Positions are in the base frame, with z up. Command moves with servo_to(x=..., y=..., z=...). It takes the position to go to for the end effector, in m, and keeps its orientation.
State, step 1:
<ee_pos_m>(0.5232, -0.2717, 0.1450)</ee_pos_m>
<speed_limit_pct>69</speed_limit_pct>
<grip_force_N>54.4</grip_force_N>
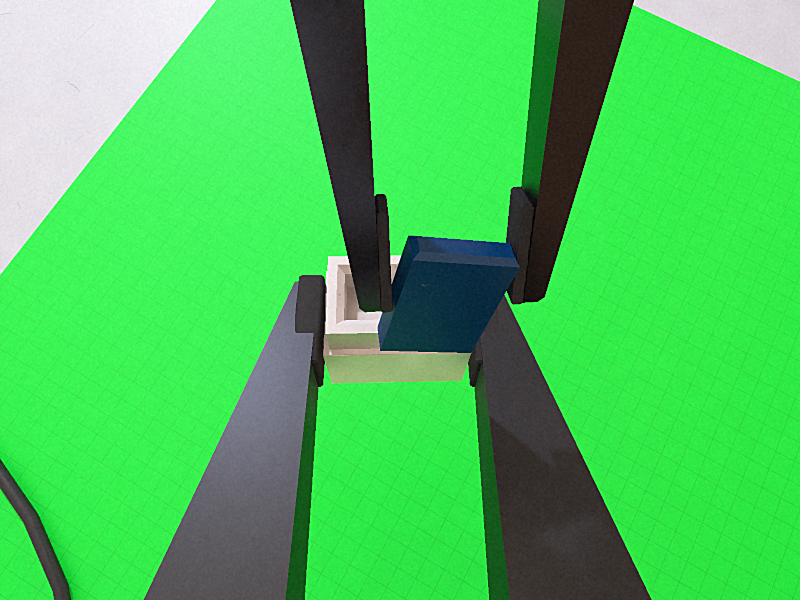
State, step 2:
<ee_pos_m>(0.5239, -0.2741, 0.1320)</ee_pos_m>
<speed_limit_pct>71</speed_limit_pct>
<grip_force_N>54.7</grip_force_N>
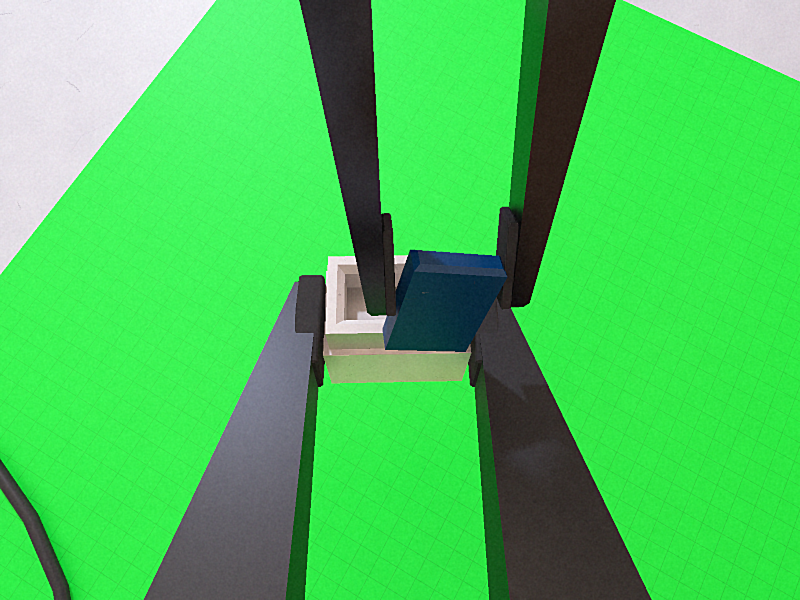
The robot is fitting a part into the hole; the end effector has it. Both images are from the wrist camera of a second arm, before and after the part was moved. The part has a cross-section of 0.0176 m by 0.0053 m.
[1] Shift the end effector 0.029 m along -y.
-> servo_to(x=0.5239, y=-0.3031, z=0.1320)
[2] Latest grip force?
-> 54.7 N
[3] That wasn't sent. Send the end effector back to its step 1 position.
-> servo_to(x=0.5232, y=-0.2717, z=0.1450)
